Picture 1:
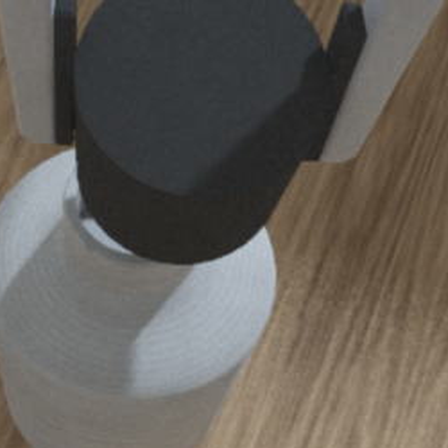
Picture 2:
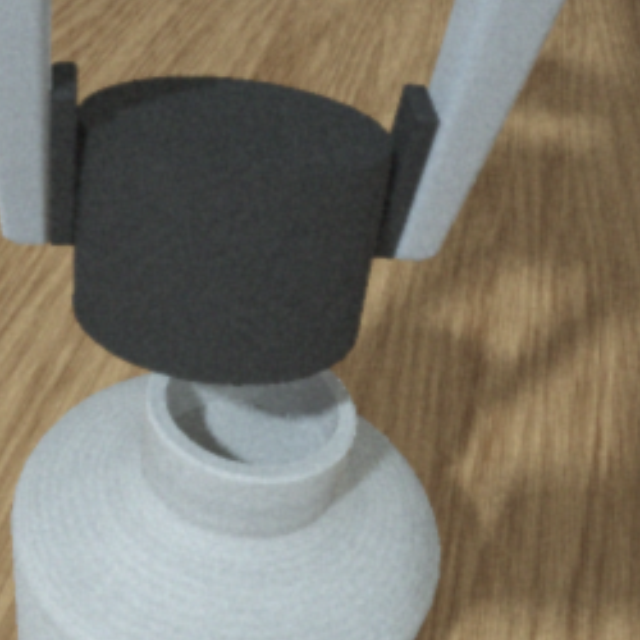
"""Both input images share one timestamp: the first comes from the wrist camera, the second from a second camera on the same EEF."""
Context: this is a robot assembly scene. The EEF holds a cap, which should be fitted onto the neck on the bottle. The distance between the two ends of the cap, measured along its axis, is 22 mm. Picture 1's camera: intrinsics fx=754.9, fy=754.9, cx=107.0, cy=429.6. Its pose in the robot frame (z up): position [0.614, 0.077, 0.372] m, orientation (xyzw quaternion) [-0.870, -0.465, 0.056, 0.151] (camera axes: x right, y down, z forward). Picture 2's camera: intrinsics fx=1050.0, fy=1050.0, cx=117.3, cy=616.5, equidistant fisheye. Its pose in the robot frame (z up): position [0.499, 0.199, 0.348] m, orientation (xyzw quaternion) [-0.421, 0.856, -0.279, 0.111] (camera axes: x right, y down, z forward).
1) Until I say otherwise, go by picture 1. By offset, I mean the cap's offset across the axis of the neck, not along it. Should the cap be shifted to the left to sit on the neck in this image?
Yes
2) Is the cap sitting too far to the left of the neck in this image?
No
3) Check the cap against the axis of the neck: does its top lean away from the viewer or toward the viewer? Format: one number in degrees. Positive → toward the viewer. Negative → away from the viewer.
+9.9
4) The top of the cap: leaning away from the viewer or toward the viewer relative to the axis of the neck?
Toward
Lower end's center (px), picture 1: x=179, y=166
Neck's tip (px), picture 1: x=137, y=200
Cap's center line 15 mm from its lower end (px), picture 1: x=193, y=110
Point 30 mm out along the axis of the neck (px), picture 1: x=156, y=60
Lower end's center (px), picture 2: x=216, y=310
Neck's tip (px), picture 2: x=252, y=401
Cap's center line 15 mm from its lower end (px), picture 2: x=229, y=185
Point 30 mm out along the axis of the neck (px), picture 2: x=293, y=183
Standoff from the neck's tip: 12 mm
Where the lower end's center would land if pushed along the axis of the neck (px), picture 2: x=205, y=388
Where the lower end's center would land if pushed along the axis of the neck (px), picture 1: x=170, y=212
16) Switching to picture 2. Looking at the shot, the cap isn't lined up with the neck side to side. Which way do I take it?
Right
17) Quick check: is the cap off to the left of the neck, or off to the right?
It's off to the left.
